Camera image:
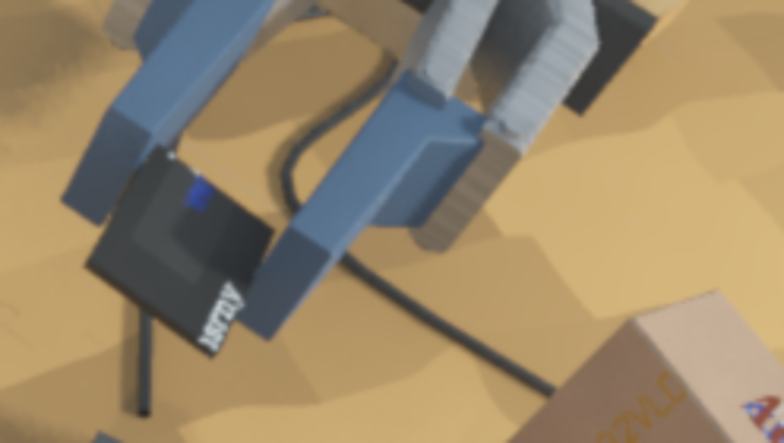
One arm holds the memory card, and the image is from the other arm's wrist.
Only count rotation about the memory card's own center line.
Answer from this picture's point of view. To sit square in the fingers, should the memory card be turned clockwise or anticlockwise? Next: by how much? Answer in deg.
anticlockwise, 9°
